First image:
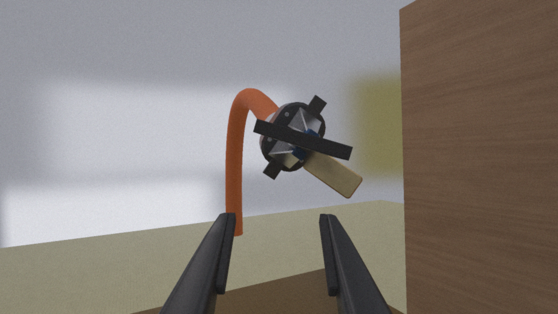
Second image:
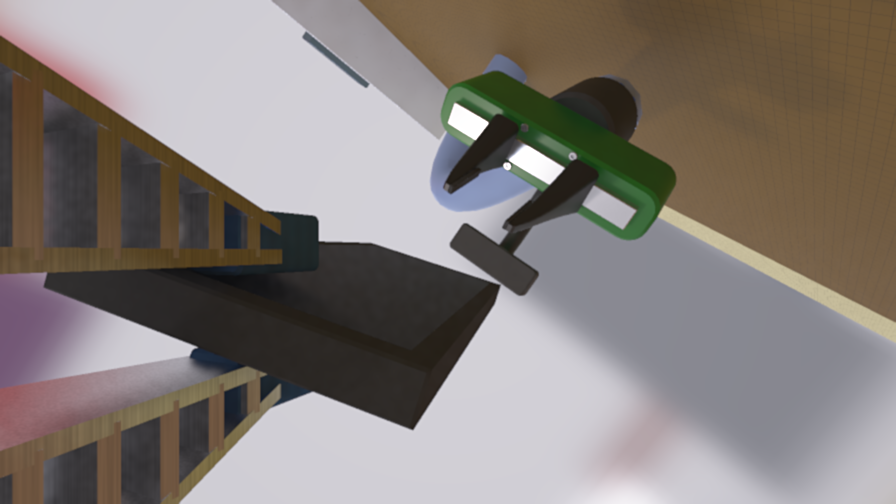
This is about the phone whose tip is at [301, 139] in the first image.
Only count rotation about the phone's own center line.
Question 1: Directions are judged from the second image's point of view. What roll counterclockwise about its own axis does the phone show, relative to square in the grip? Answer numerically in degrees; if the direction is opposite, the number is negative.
-17
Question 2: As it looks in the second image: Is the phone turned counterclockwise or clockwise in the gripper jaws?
clockwise
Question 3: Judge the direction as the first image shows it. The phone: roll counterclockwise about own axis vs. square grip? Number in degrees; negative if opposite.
+17
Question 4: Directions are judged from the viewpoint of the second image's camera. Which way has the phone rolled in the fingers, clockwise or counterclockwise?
clockwise
